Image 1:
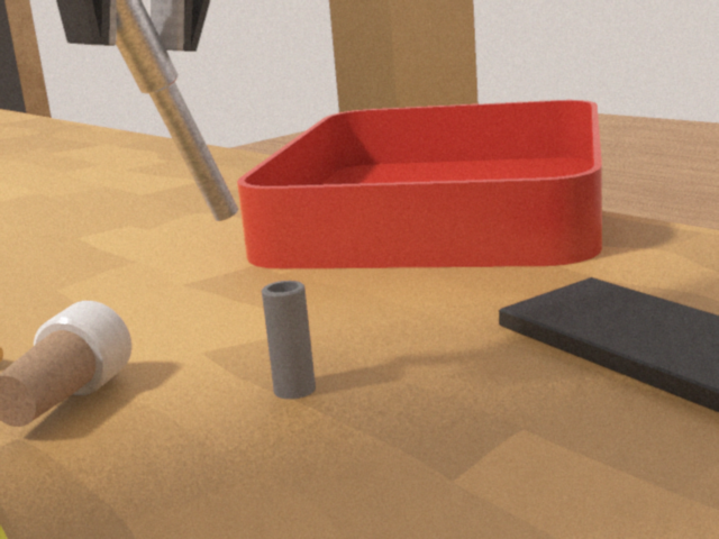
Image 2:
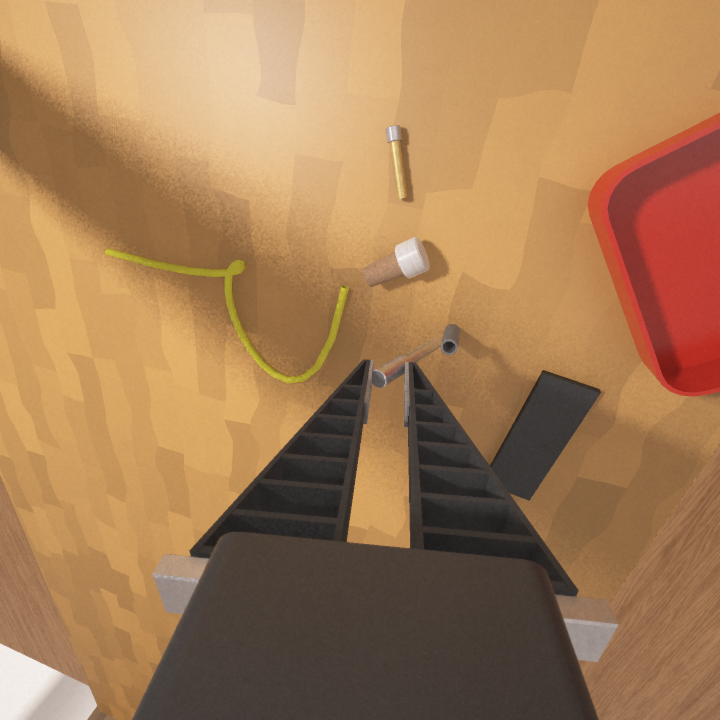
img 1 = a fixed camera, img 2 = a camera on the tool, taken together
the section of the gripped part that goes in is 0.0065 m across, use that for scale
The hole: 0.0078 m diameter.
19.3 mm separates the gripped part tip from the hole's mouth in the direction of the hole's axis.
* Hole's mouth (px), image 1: [282, 287]
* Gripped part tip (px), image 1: [226, 213]
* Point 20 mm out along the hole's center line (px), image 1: [273, 209]
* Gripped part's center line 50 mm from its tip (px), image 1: [130, 25]
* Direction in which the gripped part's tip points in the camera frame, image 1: [0.35, 0.78, 0.51]
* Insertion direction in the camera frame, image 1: [0.08, 0.95, 0.31]
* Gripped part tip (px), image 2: [436, 342]
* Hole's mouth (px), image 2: [449, 347]
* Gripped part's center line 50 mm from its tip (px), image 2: [388, 372]
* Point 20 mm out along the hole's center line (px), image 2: [446, 360]
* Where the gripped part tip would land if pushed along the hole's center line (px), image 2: [440, 330]
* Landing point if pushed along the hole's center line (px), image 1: [236, 288]

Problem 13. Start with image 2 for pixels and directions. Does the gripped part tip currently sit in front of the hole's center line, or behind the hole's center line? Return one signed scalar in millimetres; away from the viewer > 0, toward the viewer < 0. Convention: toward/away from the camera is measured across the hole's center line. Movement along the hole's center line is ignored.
-9.3

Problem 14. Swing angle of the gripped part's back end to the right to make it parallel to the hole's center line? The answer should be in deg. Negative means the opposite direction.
21.2

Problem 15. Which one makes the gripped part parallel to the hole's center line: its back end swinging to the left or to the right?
Right

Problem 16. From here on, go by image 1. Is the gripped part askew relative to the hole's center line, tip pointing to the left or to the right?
Right
